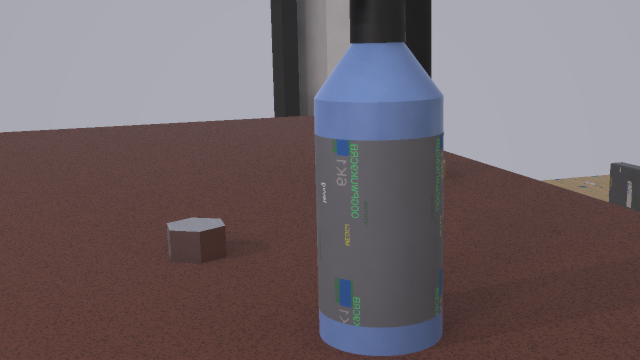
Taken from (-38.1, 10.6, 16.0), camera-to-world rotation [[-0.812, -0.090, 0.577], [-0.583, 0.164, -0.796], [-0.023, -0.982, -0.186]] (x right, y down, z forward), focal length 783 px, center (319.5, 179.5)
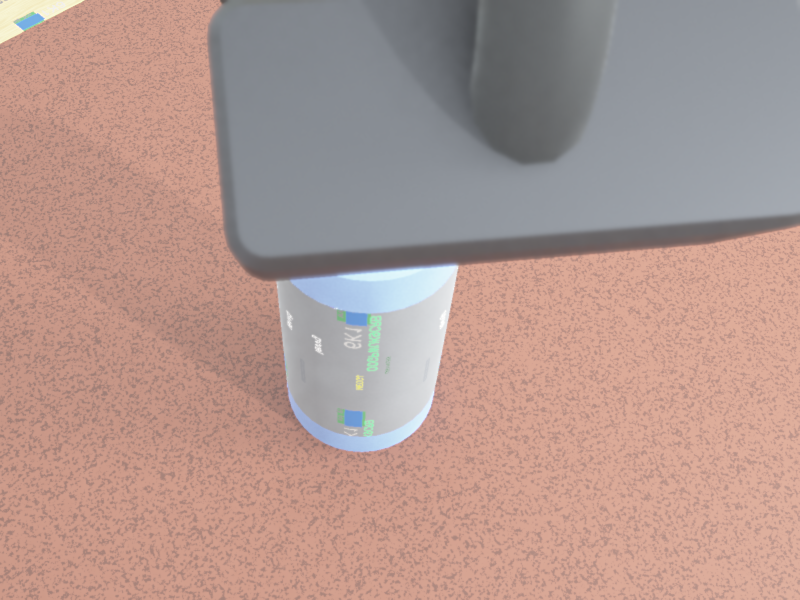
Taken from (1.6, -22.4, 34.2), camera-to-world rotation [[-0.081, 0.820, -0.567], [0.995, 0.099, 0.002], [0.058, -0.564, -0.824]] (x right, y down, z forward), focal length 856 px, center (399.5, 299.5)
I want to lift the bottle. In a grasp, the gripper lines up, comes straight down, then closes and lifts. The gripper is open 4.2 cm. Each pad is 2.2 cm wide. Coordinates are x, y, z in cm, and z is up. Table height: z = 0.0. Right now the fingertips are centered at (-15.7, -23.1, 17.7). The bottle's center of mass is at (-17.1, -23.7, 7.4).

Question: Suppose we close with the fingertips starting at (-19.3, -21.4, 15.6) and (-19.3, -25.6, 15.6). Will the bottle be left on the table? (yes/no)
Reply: yes
